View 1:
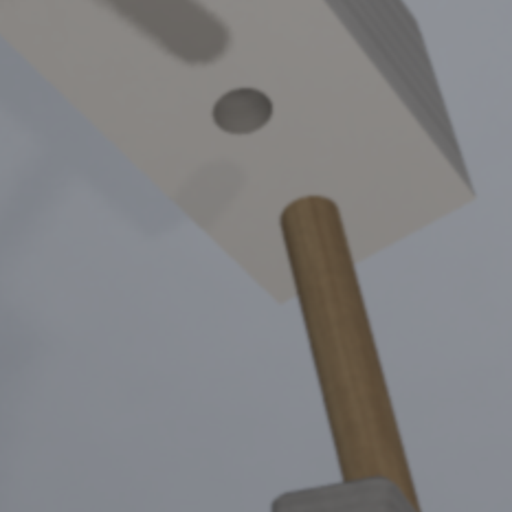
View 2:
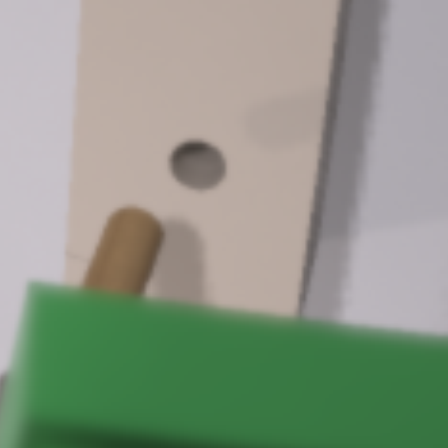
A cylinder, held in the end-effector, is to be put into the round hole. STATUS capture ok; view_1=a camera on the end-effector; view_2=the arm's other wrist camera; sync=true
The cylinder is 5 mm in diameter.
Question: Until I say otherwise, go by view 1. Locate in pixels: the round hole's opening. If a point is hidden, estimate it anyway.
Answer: [242, 111]
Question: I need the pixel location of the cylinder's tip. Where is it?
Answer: [309, 217]
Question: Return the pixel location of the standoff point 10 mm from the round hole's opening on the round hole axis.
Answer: [262, 194]
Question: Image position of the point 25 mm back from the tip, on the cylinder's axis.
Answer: [372, 460]
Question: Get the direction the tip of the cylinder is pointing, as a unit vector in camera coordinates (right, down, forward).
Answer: [-0.24, -0.82, 0.53]
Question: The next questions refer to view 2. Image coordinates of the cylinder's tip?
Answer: [134, 232]
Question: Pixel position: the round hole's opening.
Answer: [197, 165]
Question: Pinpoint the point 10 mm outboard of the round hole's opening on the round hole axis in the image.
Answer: [177, 227]
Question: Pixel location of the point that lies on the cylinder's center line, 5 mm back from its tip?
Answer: [121, 266]
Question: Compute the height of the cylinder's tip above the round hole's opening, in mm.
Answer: 13.6 mm
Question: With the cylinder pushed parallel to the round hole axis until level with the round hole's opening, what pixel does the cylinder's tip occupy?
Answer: [166, 147]
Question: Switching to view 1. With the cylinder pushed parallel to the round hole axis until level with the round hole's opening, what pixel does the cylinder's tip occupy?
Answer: [280, 103]
